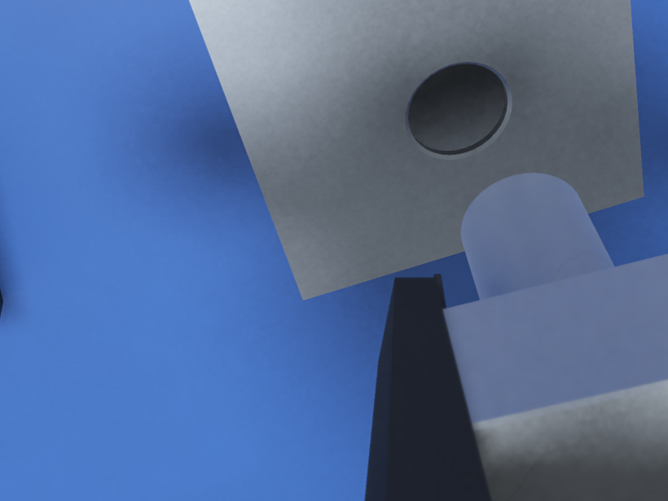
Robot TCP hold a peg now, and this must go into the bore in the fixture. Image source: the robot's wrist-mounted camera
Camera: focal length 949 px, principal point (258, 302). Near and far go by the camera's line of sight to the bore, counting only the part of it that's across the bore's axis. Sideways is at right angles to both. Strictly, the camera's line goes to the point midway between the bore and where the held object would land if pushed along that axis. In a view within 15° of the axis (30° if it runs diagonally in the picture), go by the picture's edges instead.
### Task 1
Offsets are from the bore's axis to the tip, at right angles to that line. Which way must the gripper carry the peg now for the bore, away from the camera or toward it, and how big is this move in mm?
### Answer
Away from the camera, 5 mm.

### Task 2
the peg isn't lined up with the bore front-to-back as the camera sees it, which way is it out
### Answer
forward, toward the camera

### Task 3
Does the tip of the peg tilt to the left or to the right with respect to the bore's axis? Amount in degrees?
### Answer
right, 4°

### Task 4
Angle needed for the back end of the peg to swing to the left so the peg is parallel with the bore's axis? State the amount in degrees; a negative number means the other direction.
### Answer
-4

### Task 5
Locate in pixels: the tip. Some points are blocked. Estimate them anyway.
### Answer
(521, 225)

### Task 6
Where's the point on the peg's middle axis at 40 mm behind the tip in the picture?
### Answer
(604, 429)

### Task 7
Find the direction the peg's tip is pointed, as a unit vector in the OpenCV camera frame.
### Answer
[-0.01, -0.63, 0.78]

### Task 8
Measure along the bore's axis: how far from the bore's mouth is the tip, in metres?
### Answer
0.042 m

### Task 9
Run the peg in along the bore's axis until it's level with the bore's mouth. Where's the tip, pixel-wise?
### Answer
(450, 92)
